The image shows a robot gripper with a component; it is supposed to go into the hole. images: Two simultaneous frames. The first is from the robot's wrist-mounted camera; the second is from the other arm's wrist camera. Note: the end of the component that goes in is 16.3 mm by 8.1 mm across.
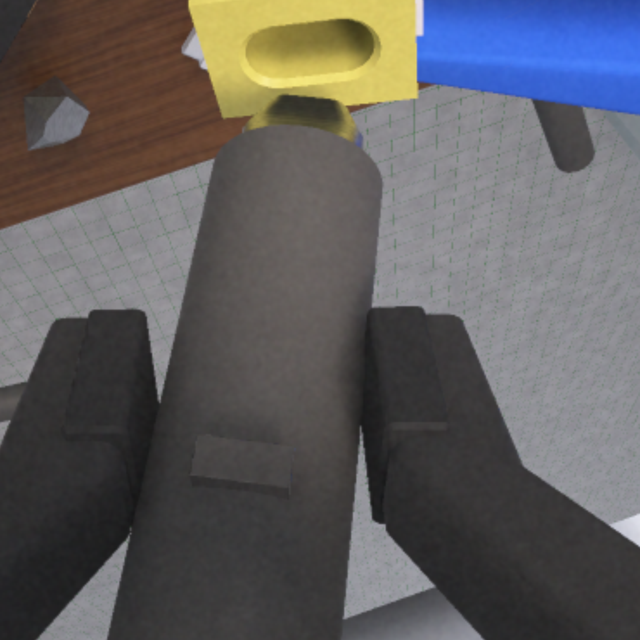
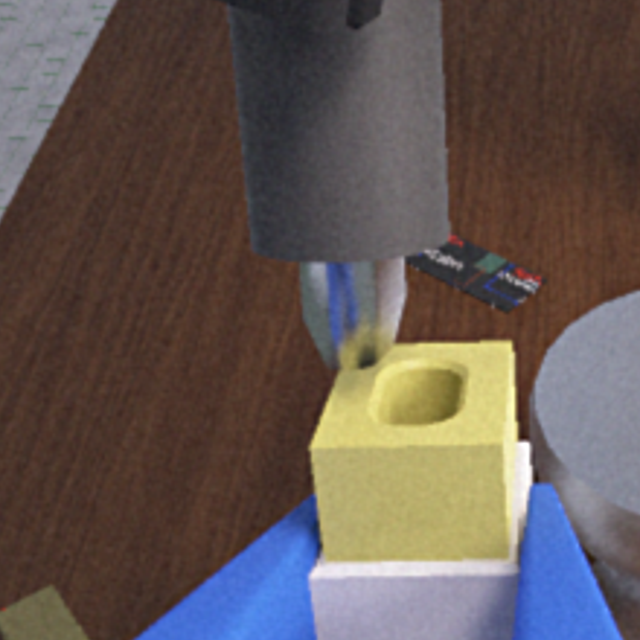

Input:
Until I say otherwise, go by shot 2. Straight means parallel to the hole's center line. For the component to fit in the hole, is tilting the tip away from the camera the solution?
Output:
Yes
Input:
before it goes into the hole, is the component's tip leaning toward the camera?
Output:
yes
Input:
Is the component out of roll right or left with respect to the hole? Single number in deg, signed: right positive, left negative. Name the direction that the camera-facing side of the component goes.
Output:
-9.7
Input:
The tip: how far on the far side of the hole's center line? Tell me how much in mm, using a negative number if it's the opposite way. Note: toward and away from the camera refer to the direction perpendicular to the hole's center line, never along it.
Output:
1.9
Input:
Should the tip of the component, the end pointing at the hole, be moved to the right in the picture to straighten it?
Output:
Yes
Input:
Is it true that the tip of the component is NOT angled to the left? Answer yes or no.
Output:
no
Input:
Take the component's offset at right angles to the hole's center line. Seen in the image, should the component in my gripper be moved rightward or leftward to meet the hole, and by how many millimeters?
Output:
Rightward, 6.0 mm
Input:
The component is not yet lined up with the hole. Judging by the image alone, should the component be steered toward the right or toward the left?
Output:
Toward the right
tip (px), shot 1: [308, 111]
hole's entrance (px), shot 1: [309, 54]
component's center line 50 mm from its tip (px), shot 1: [252, 463]
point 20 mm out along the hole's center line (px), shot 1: [307, 174]
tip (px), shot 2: [359, 356]
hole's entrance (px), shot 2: [419, 390]
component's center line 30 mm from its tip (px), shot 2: [338, 56]
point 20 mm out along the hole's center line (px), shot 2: [404, 204]
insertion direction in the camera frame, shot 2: [0.03, 0.87, 0.48]
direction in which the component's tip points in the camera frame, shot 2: [0.02, 0.92, 0.39]
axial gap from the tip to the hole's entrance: 3.7 mm
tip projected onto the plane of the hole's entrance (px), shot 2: [362, 388]
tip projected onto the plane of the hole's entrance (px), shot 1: [308, 91]
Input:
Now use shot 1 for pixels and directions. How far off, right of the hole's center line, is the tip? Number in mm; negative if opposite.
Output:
-0.1
